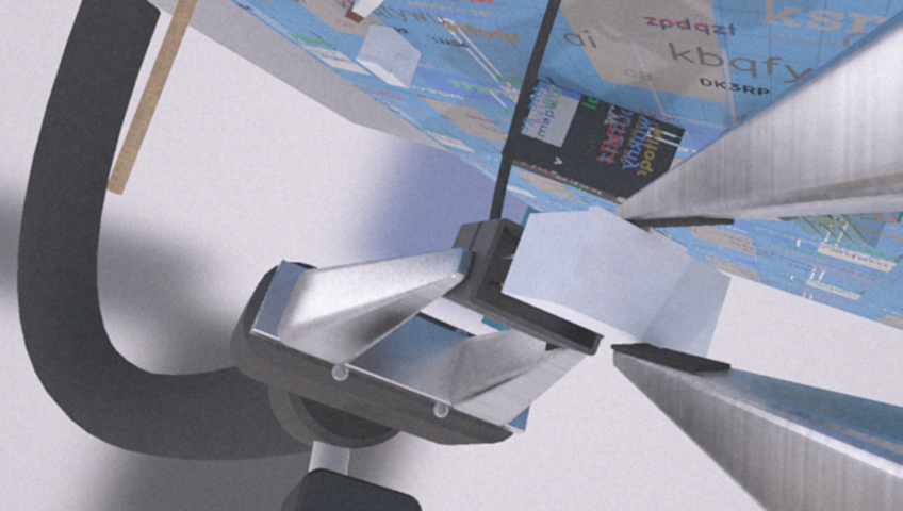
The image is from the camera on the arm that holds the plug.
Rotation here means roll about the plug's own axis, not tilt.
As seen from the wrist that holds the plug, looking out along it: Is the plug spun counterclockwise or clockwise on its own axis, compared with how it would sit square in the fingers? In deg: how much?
21 degrees clockwise
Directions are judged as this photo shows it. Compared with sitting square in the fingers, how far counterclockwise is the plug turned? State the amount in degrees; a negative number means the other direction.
-21
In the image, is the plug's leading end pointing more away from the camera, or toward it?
away
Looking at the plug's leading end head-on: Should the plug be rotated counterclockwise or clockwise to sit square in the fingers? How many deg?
21 degrees clockwise
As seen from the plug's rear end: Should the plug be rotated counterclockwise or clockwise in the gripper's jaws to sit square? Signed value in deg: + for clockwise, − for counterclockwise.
-21
